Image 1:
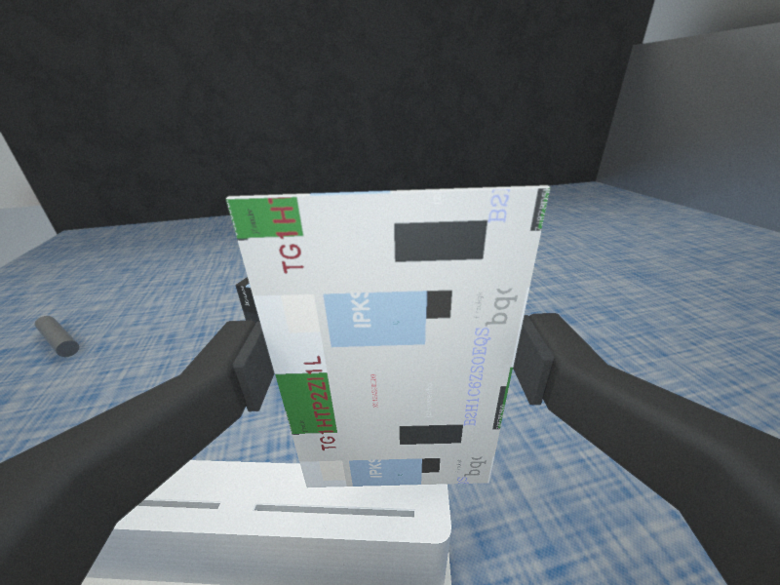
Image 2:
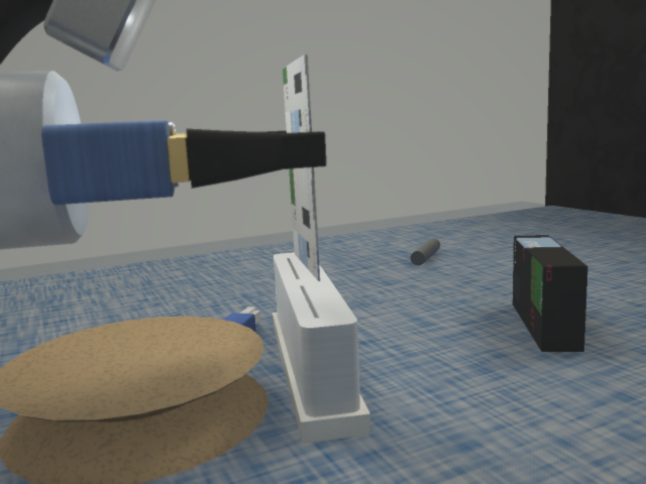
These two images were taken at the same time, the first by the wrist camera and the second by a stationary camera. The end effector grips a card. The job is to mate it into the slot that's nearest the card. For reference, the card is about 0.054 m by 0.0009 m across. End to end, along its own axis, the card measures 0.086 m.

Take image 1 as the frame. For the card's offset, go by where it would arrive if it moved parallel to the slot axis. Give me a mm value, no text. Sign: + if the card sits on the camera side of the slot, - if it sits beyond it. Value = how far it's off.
8

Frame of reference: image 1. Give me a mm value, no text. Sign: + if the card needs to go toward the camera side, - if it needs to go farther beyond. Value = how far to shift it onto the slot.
-8

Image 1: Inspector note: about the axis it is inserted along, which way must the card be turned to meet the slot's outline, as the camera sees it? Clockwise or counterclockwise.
clockwise

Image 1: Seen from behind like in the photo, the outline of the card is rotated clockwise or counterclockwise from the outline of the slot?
counterclockwise

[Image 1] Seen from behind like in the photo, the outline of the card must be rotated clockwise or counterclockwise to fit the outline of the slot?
clockwise

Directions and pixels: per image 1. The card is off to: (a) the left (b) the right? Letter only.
b

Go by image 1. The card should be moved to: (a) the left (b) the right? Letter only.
a

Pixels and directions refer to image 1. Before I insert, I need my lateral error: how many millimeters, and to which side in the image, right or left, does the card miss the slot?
21 mm, right
